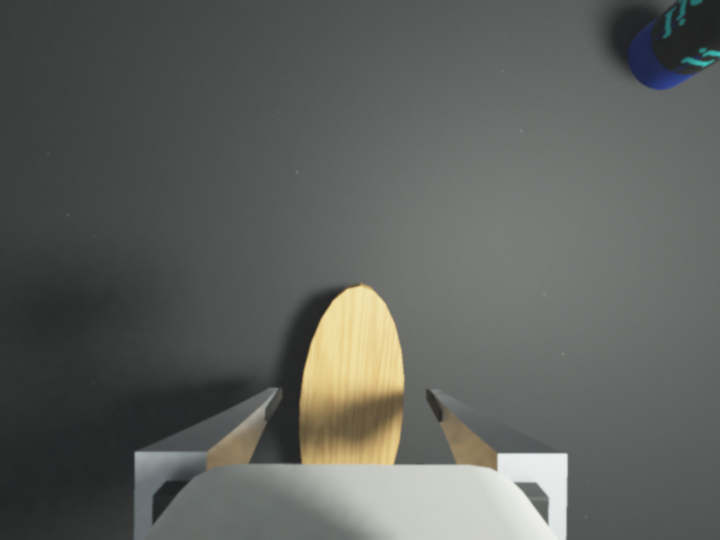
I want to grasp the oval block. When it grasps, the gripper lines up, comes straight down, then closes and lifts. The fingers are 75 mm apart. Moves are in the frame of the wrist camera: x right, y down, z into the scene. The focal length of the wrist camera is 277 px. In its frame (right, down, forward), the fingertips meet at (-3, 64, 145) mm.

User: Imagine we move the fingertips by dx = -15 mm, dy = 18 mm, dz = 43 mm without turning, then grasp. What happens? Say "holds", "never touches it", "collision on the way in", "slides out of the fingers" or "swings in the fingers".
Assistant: collision on the way in

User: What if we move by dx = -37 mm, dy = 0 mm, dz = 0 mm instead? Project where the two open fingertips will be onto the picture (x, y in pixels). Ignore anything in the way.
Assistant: (212, 392) and (356, 393)

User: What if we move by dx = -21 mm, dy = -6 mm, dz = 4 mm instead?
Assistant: (244, 377) and (384, 379)

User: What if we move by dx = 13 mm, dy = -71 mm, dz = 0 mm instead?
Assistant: (307, 255) and (450, 257)

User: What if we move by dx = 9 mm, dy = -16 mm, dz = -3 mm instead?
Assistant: (297, 364) and (443, 365)
